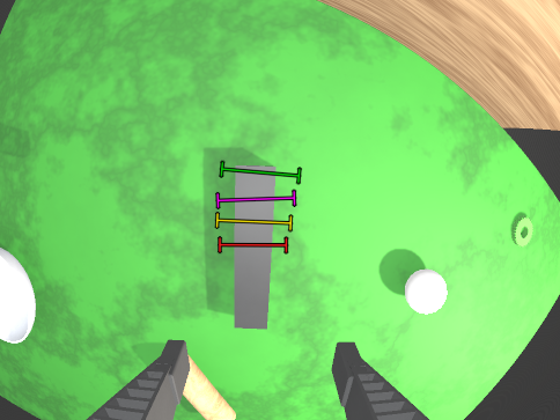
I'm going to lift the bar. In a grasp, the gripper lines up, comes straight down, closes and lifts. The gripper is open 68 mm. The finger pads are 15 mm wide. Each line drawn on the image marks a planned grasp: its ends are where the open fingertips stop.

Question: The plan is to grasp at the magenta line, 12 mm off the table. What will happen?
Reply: It's held firmly, and lifts cleanly.
